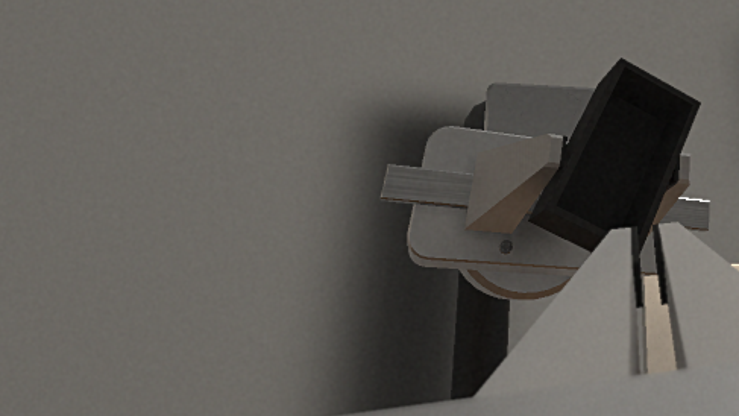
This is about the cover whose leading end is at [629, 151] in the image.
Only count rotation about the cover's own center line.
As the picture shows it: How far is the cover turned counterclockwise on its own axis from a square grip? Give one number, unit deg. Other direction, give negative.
-20
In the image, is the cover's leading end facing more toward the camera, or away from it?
toward
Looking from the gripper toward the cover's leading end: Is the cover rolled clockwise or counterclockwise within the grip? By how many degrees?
counterclockwise, 20 deg
